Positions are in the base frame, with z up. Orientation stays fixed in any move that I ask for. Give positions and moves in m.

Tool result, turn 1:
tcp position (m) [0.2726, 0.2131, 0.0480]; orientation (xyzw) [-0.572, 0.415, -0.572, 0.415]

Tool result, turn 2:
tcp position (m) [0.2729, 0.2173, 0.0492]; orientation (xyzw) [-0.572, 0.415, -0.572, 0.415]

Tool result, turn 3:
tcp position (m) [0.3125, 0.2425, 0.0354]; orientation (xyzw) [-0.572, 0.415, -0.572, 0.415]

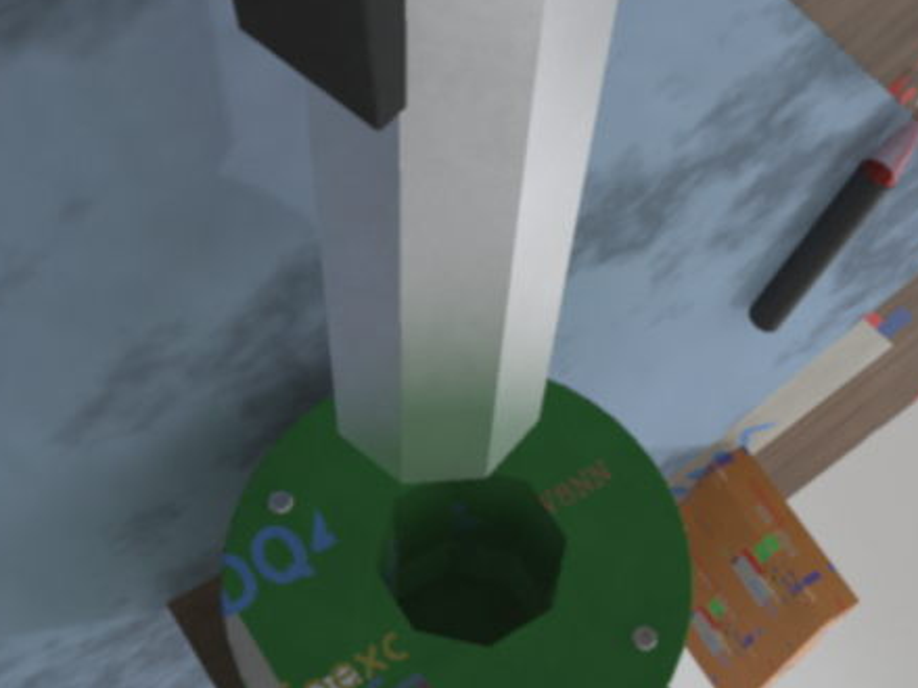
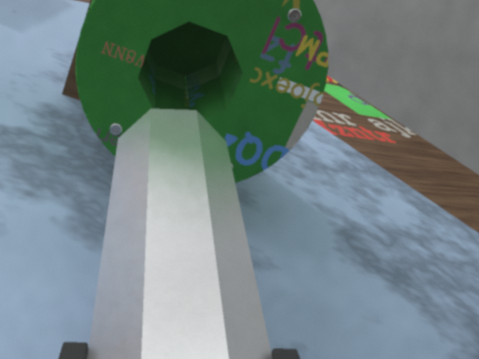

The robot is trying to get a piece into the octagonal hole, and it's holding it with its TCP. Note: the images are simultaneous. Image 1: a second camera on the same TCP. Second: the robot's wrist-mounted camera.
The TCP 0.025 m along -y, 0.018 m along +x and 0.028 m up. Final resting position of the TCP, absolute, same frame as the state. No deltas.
[0.3305, 0.2175, 0.0634]
